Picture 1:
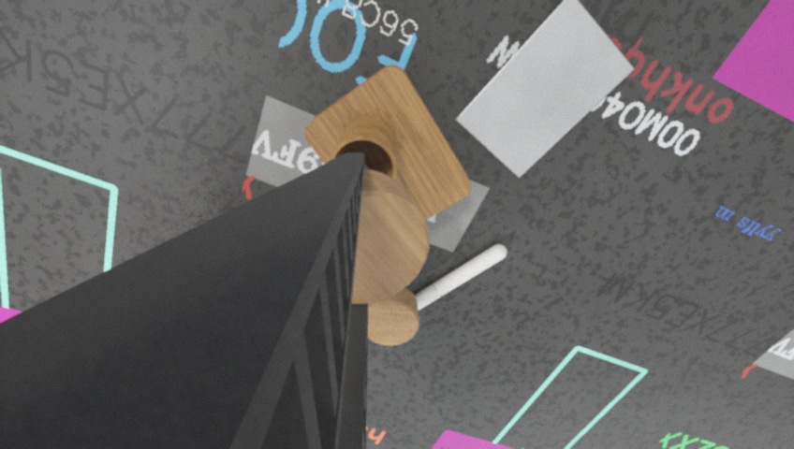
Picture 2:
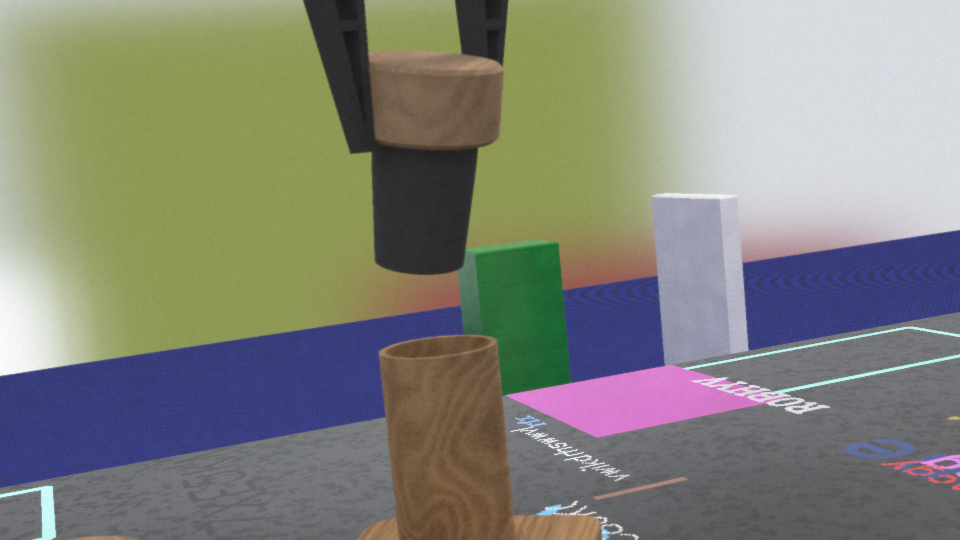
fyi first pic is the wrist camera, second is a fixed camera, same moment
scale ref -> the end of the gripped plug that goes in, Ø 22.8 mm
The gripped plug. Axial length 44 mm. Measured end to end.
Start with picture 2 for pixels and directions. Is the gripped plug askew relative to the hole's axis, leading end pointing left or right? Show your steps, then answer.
Leading end at (419, 261)
30 mm back along its center line: (425, 127)
If it were straight, that would be at (405, 125)
The difference has a component of 20.0 px right
At about 4.61 px/mm, that's 20.0 / 4.61 = 4.3 mm
Its tail end leans asin(4.3 / 30) = 8° that way, so its leading end points left
Answer: Left
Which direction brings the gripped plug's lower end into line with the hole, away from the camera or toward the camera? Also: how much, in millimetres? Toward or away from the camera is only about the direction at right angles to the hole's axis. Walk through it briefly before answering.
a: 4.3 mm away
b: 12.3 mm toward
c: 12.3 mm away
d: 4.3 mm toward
Picture 2: leading end at (419, 261), hole at (437, 346)
Picture 1: leading end at (344, 184), hole at (363, 169)
Let g be the gap along the axis, d the offset away from picture 2's camera, and s the offset to the right in picture 2
s ≈ -2.2 mm
In picture 2 it looks 19.2 mm out along the axis: 0.98 g + 0.18 d = 19.2
In picture 1 it looks -4.8 mm across the axis (right is positive): -0.9 d + 0.43 s = -4.8
Solving: g = 18.8 mm, d = 4.3 mm
Answer: d
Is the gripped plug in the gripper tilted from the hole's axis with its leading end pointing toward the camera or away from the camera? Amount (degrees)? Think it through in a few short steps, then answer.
If it were straight, the gripped plug would be seen about 84° from end-on
It's seen about 73° from end-on
Its tail end leans 84 - 73 = 11° toward the camera, so its leading end points away from the camera
Answer: 11 degrees away
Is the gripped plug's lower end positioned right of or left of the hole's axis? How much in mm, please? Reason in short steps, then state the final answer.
Leading end at (419, 261), hole at (437, 346)
Gap along the axis ≈ 18.8 mm
Pushed straight in, it lands at (427, 344)
Its miss has a component of 9.8 px left
Scale that way ≈ 4.5 px/mm
Offset = 9.8 / 4.5 = 2.2 mm
Answer: 2.2 mm left
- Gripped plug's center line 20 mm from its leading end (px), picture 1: (352, 210)
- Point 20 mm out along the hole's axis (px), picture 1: (358, 189)
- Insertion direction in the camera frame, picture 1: [0.00, -0.46, 0.89]
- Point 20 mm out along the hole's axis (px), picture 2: (428, 256)
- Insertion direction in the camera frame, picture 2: [0.10, 0.99, 0.11]
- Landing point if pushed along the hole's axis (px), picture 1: (350, 167)
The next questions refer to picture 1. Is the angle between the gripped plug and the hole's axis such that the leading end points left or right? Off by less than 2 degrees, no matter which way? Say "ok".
Left
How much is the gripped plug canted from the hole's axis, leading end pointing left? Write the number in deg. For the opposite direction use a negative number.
+13
